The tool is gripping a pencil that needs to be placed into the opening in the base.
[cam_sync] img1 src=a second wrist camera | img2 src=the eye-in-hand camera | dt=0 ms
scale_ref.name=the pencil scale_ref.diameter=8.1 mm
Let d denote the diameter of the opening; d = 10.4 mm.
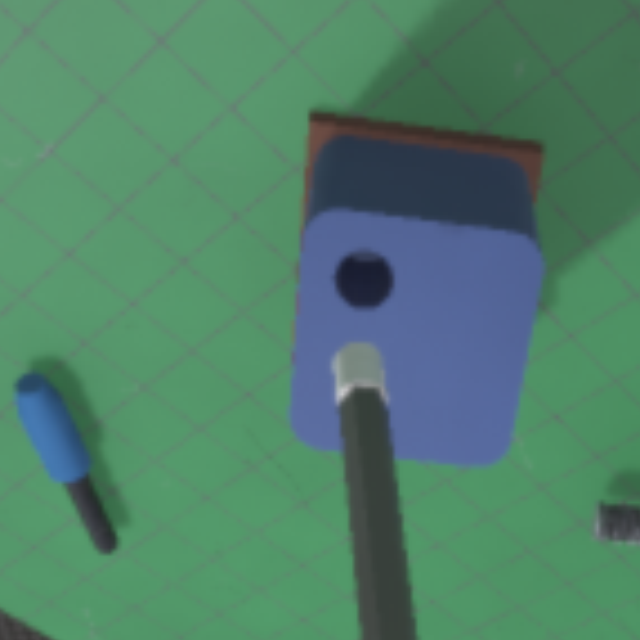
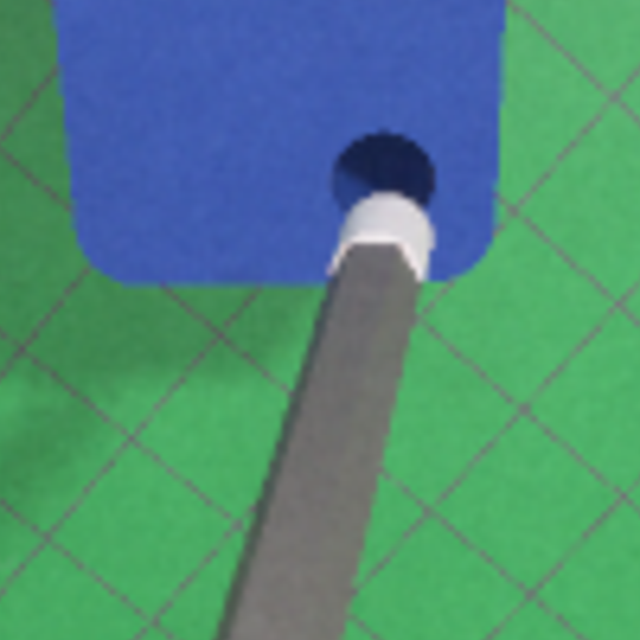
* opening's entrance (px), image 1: [364, 280]
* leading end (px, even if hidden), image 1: [357, 359]
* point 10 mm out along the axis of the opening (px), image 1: [362, 303]
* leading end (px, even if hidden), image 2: [388, 235]
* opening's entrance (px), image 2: [383, 181]
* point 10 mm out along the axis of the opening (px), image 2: [385, 232]
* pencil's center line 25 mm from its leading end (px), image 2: [359, 338]
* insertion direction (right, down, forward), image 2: [0.00, -0.67, 0.74]
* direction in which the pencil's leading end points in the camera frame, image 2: [0.12, -0.53, 0.84]
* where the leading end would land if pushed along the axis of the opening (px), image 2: [383, 131]
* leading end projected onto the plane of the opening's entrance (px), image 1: [360, 309]
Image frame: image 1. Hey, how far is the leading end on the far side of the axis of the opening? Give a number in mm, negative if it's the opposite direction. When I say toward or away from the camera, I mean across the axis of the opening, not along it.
5.3
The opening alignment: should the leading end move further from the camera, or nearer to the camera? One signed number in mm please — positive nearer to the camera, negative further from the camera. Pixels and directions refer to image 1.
5.3
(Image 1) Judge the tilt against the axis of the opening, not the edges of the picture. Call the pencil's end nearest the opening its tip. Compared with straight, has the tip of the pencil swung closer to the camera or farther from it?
closer
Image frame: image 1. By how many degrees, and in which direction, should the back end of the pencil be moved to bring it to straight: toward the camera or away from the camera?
10°, toward the camera
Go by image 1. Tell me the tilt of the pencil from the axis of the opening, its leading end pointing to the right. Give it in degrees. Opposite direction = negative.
-6
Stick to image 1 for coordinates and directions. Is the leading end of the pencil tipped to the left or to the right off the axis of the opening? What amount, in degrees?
6 deg left
